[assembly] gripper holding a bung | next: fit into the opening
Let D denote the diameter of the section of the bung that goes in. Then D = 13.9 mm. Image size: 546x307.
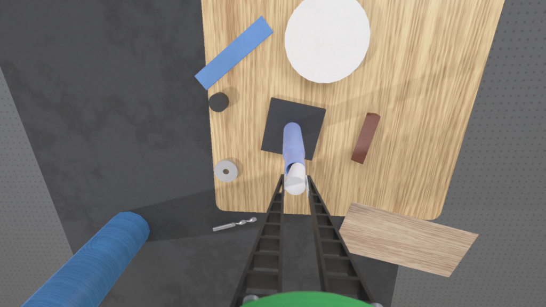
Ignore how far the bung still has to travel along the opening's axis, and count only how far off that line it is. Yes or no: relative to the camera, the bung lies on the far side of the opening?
No
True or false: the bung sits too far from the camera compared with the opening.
False
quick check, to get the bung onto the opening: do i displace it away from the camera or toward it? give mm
away from the camera, 4 mm
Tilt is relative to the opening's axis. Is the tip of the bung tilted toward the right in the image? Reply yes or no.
yes
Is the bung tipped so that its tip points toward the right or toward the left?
Its tip points toward the right.
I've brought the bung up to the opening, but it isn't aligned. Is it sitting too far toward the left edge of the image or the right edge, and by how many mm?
The right edge, 3 mm
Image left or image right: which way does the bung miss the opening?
Image right
